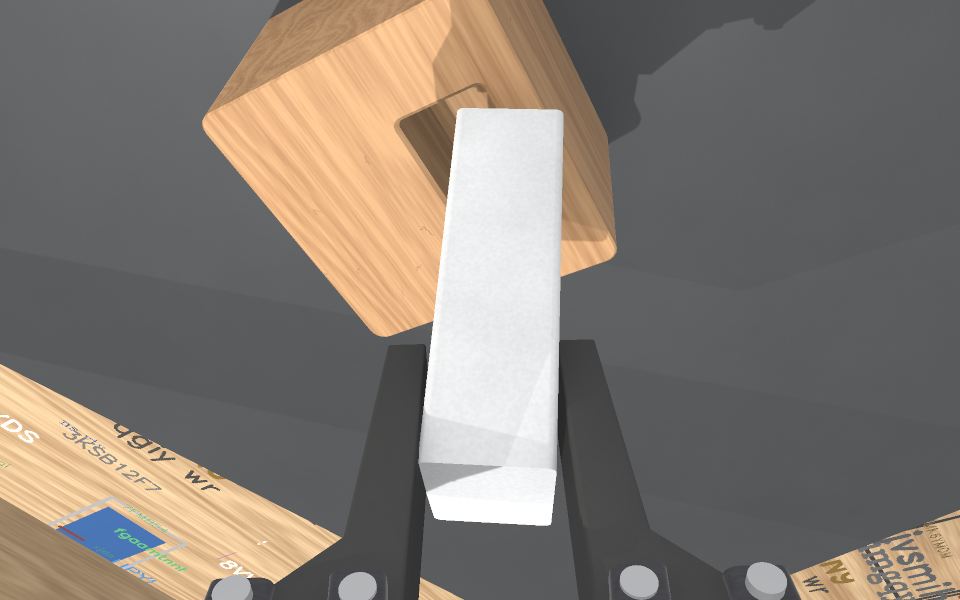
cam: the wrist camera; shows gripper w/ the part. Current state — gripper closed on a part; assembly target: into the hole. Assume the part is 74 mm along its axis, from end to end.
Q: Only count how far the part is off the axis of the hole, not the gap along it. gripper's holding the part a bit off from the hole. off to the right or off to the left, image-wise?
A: to the right

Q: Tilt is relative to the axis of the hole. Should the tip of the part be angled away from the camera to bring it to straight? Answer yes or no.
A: yes

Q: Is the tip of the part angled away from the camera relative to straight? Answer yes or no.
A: no

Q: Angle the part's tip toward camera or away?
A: away

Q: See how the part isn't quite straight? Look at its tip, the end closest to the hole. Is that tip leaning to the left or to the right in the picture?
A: Left

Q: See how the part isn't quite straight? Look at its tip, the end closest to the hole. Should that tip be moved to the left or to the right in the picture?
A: Right

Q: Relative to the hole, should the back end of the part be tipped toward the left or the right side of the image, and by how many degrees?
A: Toward the left side, 2 degrees

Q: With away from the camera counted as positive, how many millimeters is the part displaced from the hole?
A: -6.0 mm

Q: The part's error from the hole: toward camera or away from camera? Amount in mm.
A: Toward camera, 6.0 mm.

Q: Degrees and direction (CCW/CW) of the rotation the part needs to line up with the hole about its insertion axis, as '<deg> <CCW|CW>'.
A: 27 CCW

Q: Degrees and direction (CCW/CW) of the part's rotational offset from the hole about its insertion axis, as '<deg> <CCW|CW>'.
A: 27 CW
